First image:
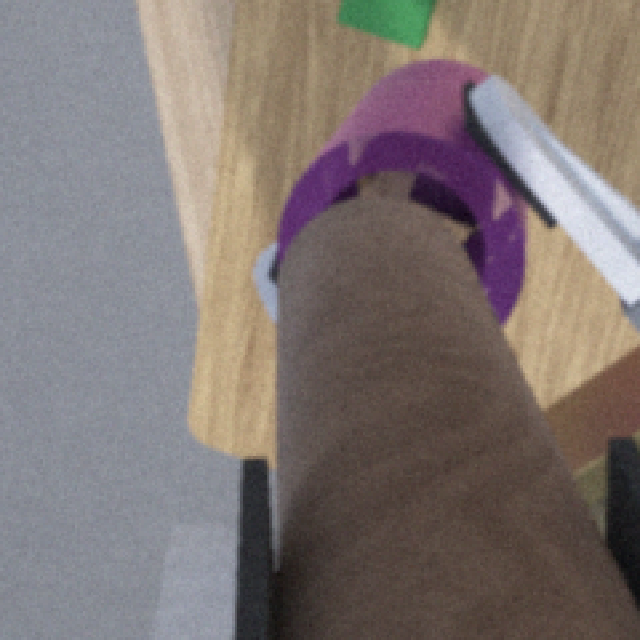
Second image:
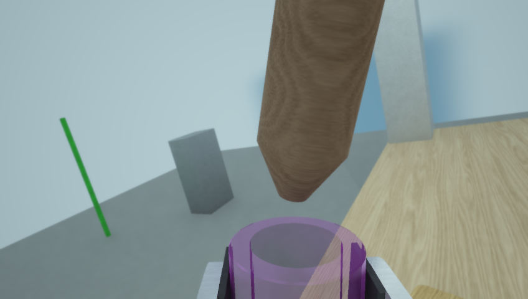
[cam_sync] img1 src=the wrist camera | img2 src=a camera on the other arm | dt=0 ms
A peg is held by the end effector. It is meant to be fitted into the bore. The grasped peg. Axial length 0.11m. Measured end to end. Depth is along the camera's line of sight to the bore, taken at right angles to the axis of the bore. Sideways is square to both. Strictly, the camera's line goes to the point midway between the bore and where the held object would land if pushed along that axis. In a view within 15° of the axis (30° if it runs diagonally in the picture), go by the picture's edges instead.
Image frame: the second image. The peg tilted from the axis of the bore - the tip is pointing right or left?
Left

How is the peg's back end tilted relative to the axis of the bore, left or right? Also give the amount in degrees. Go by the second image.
Right, 10°

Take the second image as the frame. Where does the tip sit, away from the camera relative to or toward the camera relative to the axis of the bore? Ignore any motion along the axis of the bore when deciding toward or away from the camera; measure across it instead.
Away

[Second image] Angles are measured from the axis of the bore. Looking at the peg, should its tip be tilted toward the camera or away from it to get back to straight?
toward

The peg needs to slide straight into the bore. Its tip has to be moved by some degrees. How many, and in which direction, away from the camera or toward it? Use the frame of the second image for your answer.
7 degrees, toward the camera.

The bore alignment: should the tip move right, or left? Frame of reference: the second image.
Right
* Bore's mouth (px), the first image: [398, 254]
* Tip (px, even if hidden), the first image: [366, 254]
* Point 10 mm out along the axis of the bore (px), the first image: [390, 277]
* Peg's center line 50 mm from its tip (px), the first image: [405, 424]
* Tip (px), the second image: [292, 195]
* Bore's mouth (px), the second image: [295, 242]
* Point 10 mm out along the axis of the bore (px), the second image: [295, 206]
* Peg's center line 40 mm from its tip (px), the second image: [320, 43]
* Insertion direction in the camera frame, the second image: [0.03, 0.99, 0.16]
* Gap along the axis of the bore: 11.6 mm
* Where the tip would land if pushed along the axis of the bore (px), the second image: [293, 234]
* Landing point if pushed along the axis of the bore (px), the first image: [378, 229]
